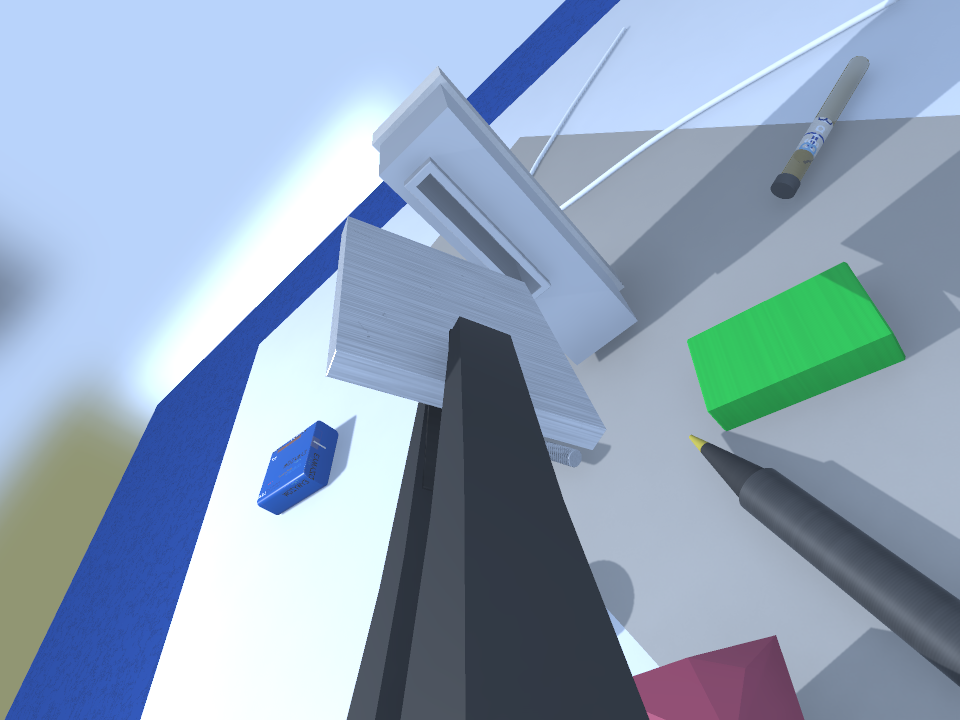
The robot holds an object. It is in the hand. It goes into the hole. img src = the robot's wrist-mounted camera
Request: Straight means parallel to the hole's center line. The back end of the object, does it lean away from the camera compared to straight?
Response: No
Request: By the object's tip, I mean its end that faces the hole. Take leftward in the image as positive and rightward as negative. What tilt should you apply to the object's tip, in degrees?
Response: -3.2°
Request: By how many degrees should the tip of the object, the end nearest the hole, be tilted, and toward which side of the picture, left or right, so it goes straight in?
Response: 3.2° to the right
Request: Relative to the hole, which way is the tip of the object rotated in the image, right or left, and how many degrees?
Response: Left, 3.2 degrees
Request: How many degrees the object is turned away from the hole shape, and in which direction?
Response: 22.9° counterclockwise
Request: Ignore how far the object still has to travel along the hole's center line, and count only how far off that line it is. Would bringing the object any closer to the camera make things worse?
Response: Yes
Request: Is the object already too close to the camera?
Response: Yes
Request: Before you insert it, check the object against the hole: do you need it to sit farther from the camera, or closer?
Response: Farther
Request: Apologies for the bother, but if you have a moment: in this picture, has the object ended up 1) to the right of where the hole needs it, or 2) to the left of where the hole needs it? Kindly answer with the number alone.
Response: 2
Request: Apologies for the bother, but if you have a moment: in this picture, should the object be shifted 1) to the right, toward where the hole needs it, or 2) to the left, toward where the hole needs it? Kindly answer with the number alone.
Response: 1
